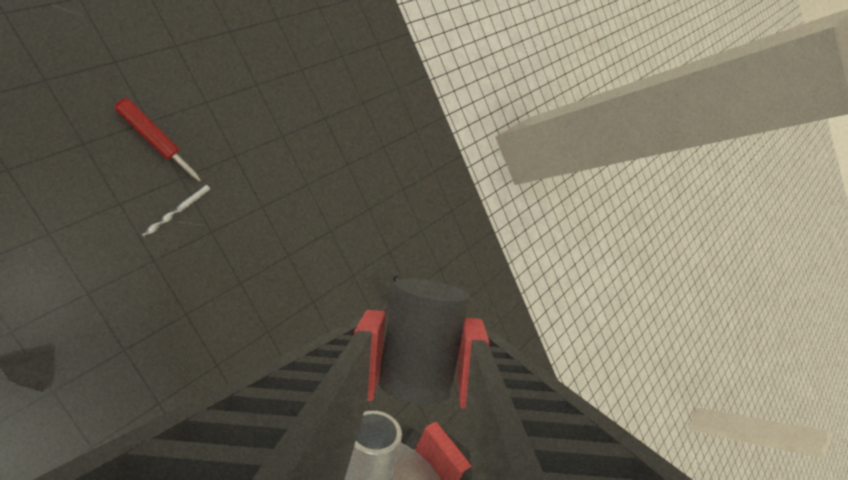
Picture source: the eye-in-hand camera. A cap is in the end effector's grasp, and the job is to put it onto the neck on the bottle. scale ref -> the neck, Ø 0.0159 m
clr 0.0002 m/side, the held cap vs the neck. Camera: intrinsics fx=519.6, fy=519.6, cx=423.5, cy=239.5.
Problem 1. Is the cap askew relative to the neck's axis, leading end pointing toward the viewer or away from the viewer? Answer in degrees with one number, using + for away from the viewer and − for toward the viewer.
-19

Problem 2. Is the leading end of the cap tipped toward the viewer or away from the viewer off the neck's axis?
toward

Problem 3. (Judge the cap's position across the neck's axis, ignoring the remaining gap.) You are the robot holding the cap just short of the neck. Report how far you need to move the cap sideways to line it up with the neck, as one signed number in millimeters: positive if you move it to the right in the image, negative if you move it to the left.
-8.3 mm

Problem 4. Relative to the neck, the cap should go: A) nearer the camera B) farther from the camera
B

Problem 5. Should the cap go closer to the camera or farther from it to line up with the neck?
Farther

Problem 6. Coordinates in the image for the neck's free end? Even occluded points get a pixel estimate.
[374, 431]

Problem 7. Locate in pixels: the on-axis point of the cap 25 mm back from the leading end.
[430, 297]

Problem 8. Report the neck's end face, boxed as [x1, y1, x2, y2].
[347, 410, 401, 453]

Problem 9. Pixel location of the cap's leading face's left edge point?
[377, 380]

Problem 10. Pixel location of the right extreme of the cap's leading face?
[450, 393]

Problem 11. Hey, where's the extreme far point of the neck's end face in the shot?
[379, 410]

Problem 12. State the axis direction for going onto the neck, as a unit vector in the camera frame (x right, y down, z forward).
[-0.17, 0.87, 0.46]

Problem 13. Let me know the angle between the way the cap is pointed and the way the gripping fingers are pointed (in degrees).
88°

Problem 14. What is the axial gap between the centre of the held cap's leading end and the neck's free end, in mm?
20.4 mm

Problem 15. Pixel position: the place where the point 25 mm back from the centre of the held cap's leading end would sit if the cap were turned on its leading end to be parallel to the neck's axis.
[430, 311]
